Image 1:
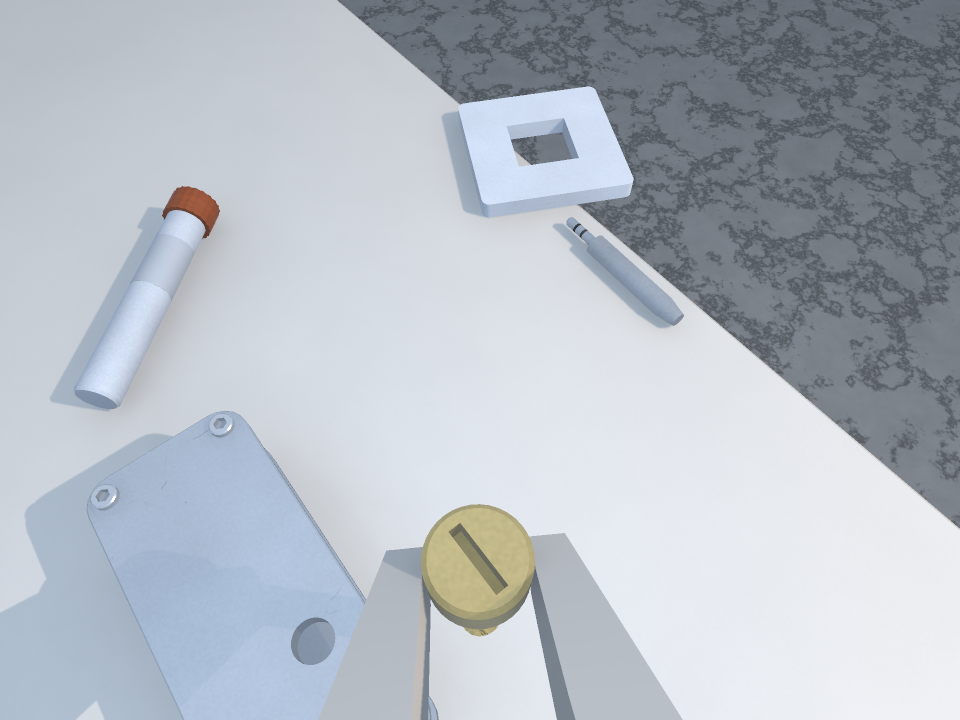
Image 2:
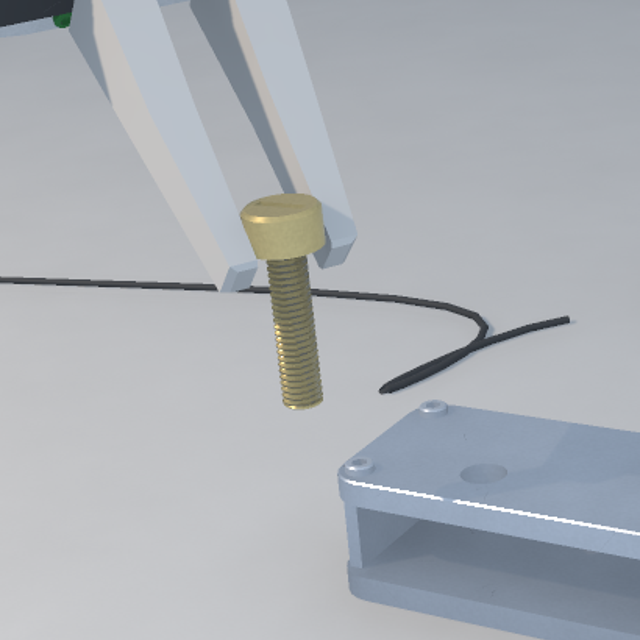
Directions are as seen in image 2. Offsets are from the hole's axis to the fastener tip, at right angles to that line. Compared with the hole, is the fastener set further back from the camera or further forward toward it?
Further forward
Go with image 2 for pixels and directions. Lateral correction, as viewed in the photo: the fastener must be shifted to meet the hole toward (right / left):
Right
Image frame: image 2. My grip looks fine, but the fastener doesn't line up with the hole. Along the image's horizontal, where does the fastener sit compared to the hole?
To the left of it.
